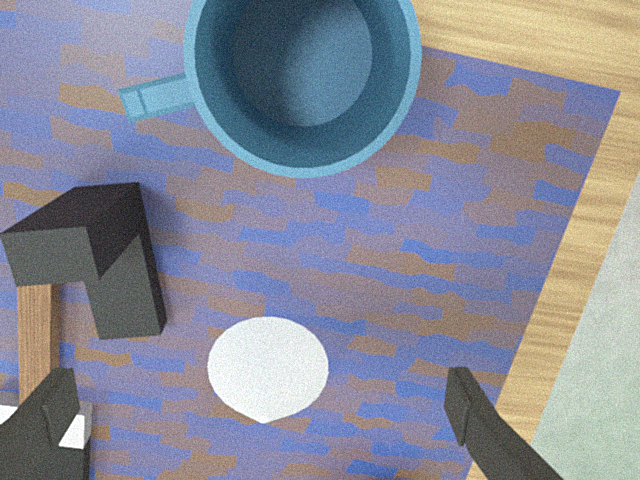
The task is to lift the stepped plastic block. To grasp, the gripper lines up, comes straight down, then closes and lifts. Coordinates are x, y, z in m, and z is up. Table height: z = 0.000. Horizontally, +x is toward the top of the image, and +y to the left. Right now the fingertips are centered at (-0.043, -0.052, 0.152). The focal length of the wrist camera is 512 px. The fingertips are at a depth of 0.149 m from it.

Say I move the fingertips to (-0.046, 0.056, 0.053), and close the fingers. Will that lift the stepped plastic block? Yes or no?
Yes

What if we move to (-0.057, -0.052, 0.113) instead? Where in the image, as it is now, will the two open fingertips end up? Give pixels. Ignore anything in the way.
(127, 355) and (415, 354)

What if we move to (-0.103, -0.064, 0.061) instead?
(196, 372) and (409, 372)
